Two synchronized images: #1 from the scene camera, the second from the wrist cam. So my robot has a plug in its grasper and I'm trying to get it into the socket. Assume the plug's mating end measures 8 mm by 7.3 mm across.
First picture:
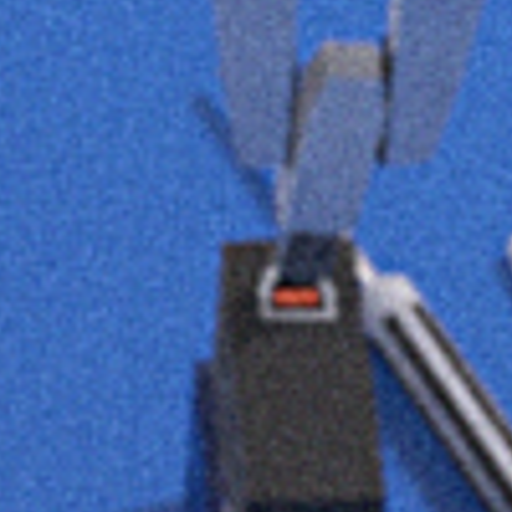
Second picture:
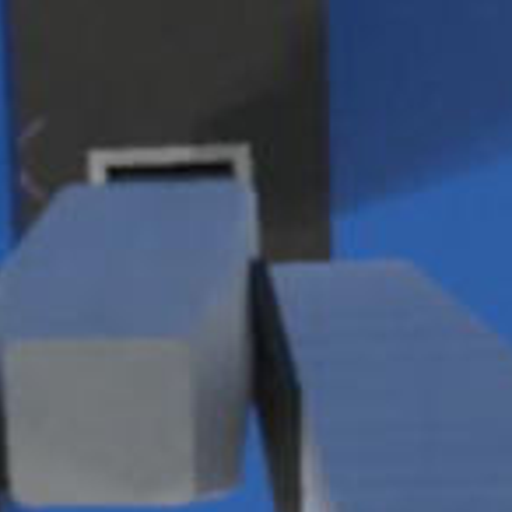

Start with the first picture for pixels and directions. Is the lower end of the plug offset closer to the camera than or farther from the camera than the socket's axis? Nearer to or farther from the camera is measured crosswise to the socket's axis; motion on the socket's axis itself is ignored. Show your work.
Tip at (300, 263), socket at (296, 293)
Gap along the axis ≈ 7.2 mm
Pushed straight in, it lands at (297, 296)
Its miss has a component of 3.3 px closer to the camera
Scale that way ≈ 4.82 px/mm
Offset = 3.3 / 4.82 = 0.7 mm
=> closer

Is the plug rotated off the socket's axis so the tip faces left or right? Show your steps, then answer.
Tip at (300, 263)
30 mm back along its center line: (337, 121)
If it were straight, that would be at (314, 120)
The difference has a component of 22.4 px right
At about 6.93 px/mm, that's 22.4 / 6.93 = 3.2 mm
Its tail end leans asin(3.2 / 30) = 6° that way, so its tip points left
=> left
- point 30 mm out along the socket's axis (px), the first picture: (310, 152)
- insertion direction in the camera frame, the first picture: [-0.02, 0.69, 0.72]
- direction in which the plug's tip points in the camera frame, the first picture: [-0.12, 0.68, 0.72]
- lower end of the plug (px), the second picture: (174, 231)
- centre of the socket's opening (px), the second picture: (171, 221)
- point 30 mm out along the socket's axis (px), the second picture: (190, 329)
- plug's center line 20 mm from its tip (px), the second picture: (145, 303)
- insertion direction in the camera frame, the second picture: [0.01, -0.18, 0.98]
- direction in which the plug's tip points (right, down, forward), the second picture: [0.12, -0.18, 0.98]
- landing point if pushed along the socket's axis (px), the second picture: (171, 210)

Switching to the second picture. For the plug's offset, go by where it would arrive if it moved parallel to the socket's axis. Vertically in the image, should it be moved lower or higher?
Lower

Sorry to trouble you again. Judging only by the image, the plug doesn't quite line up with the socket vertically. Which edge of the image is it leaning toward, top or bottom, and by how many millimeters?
Top, 0.7 mm
